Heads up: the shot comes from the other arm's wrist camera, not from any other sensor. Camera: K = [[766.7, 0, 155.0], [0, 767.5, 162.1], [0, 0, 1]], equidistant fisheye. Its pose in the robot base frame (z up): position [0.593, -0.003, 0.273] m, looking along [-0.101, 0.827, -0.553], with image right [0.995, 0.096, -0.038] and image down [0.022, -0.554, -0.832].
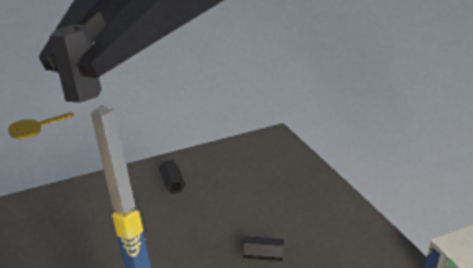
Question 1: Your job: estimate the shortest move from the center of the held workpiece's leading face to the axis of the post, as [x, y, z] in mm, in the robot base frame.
[5.8, -1.7, 1.1]
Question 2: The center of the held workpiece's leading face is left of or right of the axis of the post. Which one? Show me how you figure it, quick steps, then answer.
Leading end at (83, 96), post at (101, 108)
Gap along the axis ≈ 4.8 mm
Pushed straight on, it lands at (86, 108)
Its miss has a component of 14.5 px left
Scale that way ≈ 2.76 px/mm
Offset = 14.5 / 2.76 = 5.3 mm
Answer: left
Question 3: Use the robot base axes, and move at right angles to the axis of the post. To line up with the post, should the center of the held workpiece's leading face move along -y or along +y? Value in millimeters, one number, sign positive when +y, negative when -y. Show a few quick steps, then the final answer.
Move right ≈ 5.2 mm, along [0.96, 0.27, 0.12]
Move farther from the camera ≈ -3.2 mm, along [-0.25, 0.96, -0.15]
y: 5.2 × 0.27 + -3.2 × 0.96 = -1.7 mm
Answer: -1.7
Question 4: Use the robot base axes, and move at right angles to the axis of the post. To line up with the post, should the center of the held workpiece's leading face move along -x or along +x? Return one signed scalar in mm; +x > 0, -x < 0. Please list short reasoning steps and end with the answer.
Move right ≈ 5.2 mm, along [0.96, 0.27, 0.12]
Move farther from the camera ≈ -3.2 mm, along [-0.25, 0.96, -0.15]
x: 5.2 × 0.96 + -3.2 × -0.25 = 5.8 mm
Answer: +5.8
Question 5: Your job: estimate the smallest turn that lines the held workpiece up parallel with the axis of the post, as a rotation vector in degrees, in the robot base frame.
[1, 0, 0]
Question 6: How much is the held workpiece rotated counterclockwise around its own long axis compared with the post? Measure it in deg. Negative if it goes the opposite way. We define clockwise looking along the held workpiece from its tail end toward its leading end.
-22
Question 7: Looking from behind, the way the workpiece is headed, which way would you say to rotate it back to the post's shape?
Counterclockwise.
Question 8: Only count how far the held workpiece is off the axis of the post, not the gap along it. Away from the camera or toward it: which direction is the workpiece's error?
Away from the camera.
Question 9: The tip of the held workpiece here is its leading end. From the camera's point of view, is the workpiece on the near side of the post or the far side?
The far side.
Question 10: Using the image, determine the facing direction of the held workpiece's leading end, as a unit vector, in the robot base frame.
[0.16, -0.13, -0.98]
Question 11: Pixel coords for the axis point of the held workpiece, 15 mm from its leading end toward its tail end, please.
(74, 57)
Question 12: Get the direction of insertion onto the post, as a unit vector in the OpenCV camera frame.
[0.18, 0.88, 0.43]
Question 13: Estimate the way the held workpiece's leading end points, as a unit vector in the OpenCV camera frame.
[0.19, 0.89, 0.41]
